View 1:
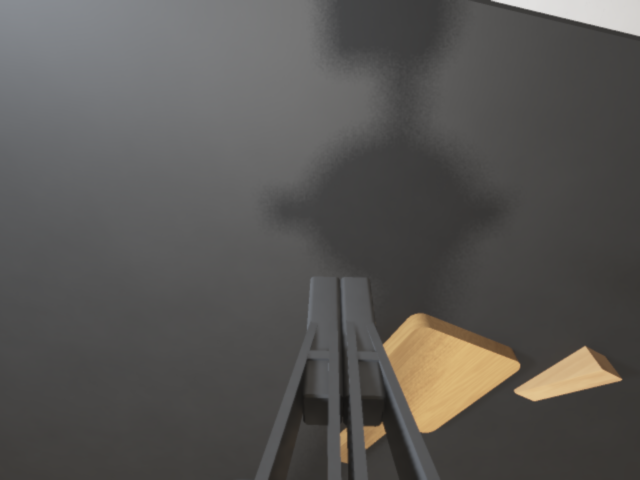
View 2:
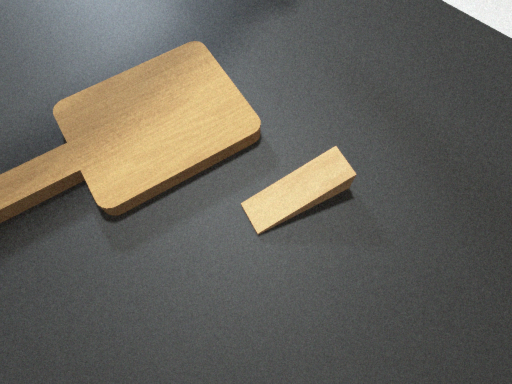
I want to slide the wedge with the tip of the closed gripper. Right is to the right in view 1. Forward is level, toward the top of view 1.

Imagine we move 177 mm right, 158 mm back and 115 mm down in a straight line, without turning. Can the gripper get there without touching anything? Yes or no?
No
